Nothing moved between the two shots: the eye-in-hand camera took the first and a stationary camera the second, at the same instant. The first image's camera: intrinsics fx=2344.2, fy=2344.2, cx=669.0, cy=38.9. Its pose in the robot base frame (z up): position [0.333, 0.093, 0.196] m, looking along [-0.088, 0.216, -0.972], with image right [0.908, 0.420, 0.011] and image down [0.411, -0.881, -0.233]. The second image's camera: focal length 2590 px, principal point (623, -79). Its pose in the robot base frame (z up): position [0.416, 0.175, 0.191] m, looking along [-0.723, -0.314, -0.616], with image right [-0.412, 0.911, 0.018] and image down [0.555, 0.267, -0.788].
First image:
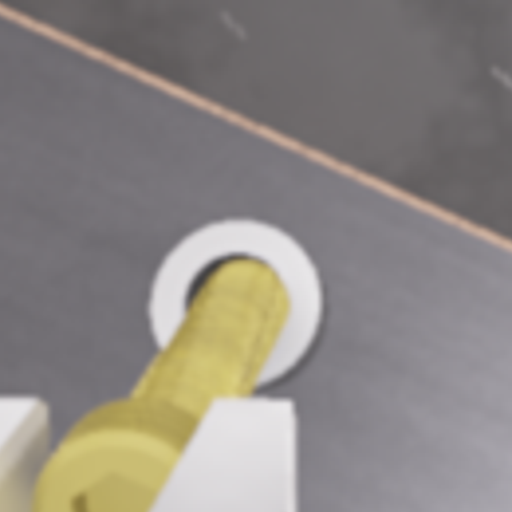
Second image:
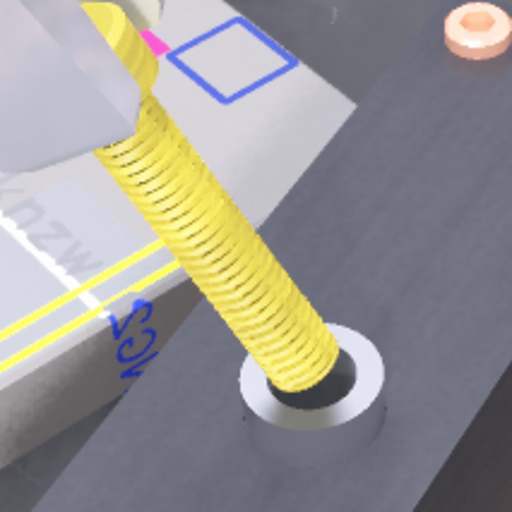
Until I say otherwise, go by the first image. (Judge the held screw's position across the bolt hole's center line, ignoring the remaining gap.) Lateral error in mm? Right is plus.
1 mm
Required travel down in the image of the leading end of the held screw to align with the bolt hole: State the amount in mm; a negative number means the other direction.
0
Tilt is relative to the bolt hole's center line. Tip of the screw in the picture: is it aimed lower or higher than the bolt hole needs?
higher
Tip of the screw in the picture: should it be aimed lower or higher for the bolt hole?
lower
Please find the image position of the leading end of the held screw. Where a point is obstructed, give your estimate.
(247, 301)
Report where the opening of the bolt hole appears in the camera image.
(235, 304)
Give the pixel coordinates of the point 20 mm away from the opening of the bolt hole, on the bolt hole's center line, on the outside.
(178, 262)
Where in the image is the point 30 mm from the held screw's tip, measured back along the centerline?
(142, 480)
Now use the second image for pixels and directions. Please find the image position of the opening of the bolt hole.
(311, 375)
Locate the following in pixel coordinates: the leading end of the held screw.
(306, 363)
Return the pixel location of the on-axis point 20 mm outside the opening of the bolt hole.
(296, 190)
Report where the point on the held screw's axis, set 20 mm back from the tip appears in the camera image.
(174, 189)
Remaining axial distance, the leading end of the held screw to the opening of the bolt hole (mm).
3 mm
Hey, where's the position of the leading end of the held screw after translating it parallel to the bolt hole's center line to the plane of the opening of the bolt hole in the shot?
(308, 387)
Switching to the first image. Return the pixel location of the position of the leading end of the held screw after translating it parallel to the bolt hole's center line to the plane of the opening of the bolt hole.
(254, 306)
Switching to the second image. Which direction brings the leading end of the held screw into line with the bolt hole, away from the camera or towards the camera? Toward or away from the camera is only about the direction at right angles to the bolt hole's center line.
away
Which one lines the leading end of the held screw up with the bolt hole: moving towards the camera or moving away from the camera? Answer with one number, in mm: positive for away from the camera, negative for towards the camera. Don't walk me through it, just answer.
1
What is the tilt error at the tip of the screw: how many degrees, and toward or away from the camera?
5° toward the camera
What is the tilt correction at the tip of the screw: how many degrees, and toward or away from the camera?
5° away from the camera
